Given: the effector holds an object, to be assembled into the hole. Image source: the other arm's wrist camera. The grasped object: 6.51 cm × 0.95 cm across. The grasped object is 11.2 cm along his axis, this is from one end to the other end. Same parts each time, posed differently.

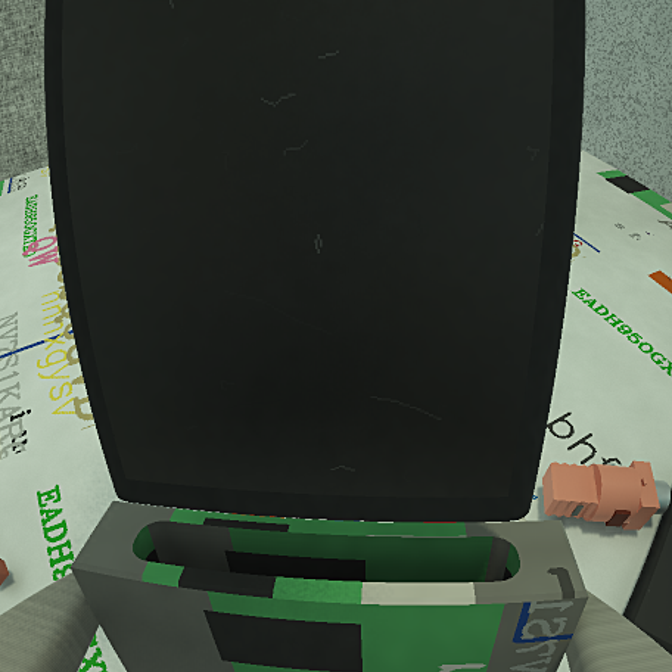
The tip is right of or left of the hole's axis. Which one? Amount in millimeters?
0.0 mm
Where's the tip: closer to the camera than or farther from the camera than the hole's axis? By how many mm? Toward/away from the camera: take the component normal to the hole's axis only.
0.0 mm
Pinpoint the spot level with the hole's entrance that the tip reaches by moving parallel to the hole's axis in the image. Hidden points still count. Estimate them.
[318, 555]

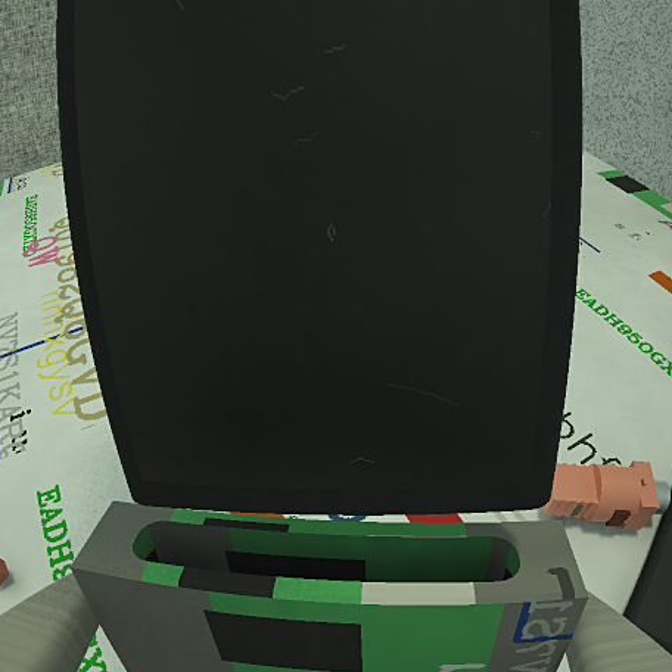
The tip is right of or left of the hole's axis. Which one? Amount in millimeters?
right, 2.8 mm
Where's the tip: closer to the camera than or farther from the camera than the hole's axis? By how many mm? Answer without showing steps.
closer, 0.5 mm
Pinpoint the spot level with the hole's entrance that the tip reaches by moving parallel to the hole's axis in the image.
[336, 556]

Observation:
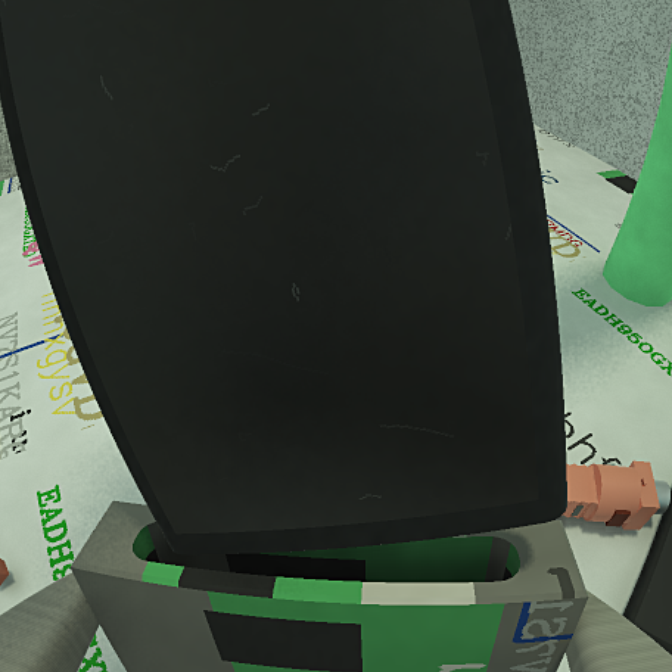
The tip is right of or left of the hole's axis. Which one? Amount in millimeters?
right, 5.9 mm
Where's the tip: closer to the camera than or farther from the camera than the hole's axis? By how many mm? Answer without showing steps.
closer, 1.1 mm
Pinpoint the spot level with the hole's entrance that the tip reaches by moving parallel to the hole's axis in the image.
[354, 558]

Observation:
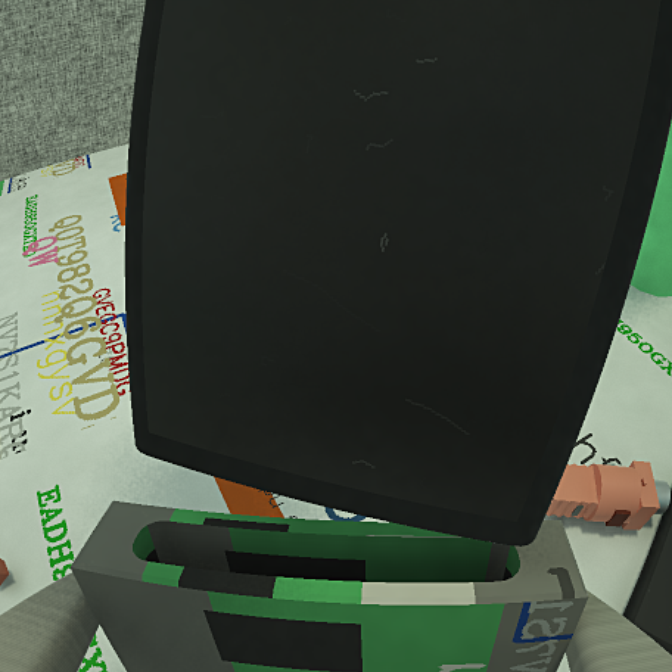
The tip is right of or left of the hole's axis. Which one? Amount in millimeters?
right, 2.3 mm
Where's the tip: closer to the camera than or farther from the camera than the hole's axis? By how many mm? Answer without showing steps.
farther, 1.6 mm
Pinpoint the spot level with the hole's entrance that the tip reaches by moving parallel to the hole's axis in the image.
[331, 548]

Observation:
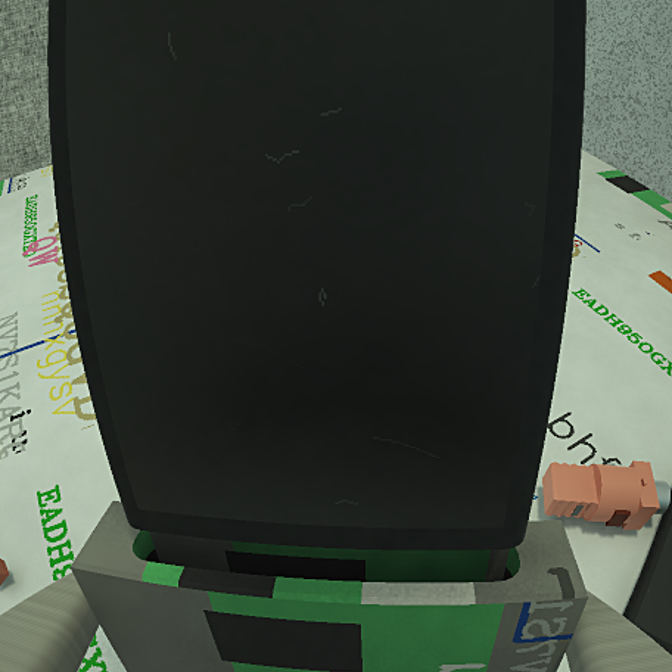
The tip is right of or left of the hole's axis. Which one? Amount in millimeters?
right, 0.3 mm
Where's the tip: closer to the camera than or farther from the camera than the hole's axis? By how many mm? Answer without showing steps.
farther, 0.3 mm
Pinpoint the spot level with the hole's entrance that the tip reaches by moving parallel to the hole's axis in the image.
[320, 554]

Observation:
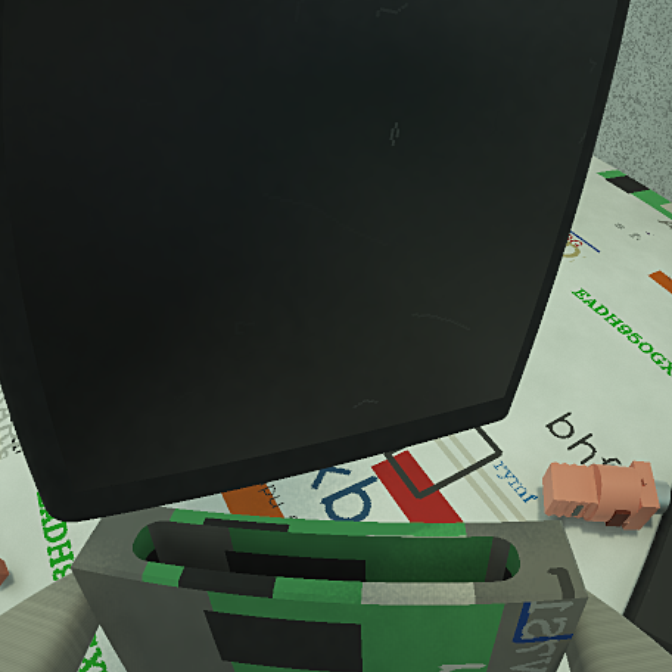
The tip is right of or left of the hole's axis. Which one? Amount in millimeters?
left, 0.9 mm
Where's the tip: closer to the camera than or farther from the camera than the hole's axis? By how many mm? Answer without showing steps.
closer, 6.2 mm
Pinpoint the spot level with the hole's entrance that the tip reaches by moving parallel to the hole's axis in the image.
[315, 584]

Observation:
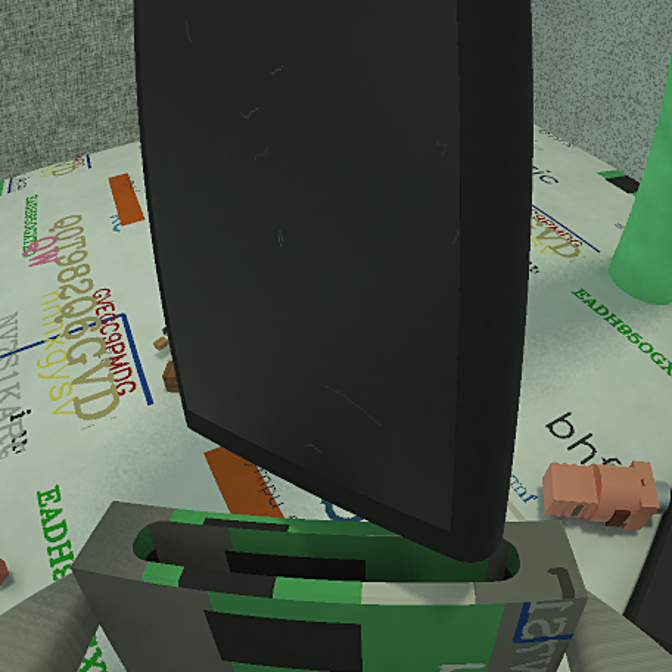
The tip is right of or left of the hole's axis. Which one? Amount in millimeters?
right, 0.6 mm
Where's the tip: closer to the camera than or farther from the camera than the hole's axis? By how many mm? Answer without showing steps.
farther, 7.8 mm
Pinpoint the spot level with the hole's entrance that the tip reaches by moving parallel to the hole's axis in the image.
[319, 524]

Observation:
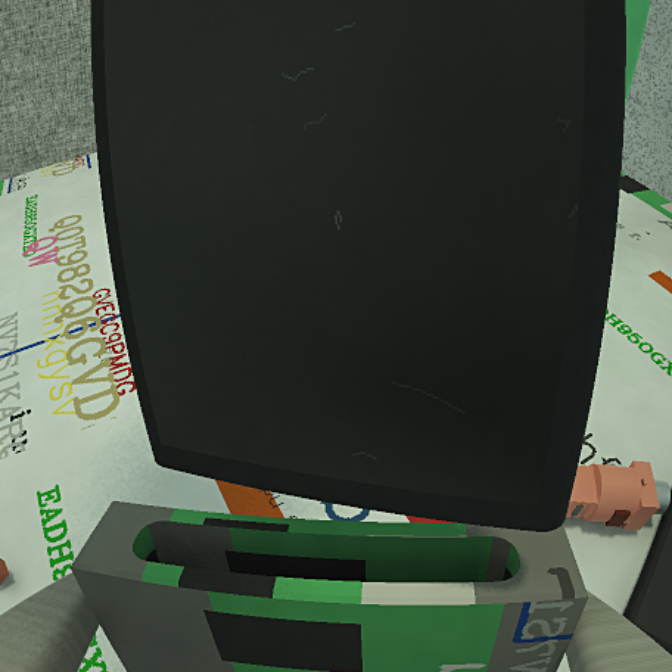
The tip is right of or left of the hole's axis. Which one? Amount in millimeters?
right, 4.3 mm
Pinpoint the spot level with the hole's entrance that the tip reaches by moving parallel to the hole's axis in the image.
[344, 555]
